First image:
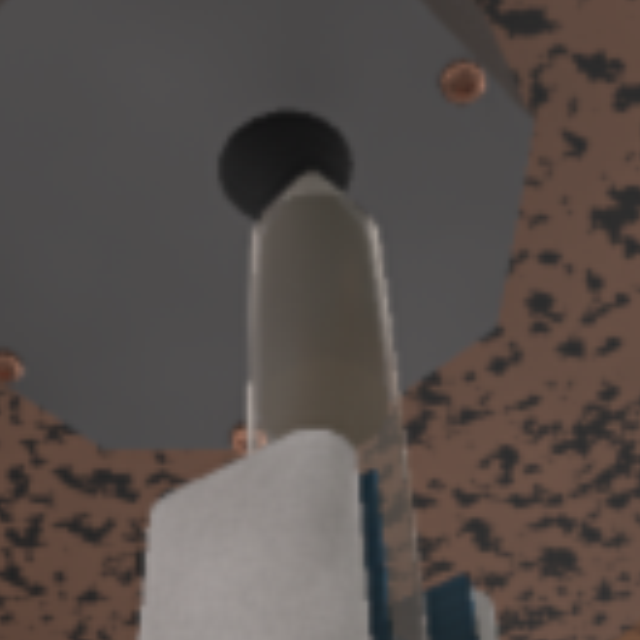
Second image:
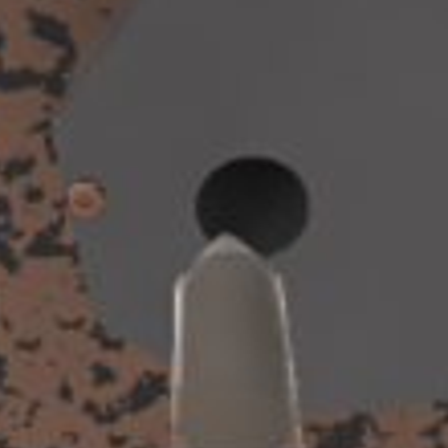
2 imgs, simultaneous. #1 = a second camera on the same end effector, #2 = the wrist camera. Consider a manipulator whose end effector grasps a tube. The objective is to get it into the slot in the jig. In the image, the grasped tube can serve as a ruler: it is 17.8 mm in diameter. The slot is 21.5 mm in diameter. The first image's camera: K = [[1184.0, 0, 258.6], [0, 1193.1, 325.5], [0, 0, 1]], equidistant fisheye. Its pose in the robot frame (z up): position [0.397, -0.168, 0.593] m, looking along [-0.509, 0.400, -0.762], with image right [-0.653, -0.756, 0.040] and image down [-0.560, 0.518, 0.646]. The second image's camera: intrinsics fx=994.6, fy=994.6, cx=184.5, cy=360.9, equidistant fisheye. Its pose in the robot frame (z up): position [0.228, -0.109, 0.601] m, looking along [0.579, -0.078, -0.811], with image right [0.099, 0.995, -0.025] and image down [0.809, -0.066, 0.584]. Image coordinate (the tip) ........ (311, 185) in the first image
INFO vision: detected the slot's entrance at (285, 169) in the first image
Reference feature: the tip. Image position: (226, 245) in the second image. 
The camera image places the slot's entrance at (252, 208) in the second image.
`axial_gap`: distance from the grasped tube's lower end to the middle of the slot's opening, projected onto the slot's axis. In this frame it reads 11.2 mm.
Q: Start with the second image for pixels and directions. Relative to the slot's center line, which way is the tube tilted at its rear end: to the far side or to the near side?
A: Far side
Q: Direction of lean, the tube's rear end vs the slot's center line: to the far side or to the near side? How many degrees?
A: Far side, 3 degrees
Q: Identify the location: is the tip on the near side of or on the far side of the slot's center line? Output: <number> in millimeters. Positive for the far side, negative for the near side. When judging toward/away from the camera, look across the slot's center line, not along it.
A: 1
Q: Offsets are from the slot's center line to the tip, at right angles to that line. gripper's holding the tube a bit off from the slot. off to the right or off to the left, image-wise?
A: to the left
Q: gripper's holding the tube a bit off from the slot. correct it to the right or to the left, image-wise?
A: to the right
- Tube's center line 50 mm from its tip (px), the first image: (324, 417)
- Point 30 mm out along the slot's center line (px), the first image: (298, 287)
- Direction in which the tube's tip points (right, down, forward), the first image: [0.00, -0.62, 0.78]
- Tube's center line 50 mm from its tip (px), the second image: (236, 438)
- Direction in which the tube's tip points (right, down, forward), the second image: [0.00, -0.62, 0.78]
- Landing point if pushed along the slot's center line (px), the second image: (225, 216)
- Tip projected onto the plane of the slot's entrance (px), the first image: (306, 146)
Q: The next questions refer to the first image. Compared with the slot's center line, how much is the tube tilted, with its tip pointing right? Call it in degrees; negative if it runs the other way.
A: 2
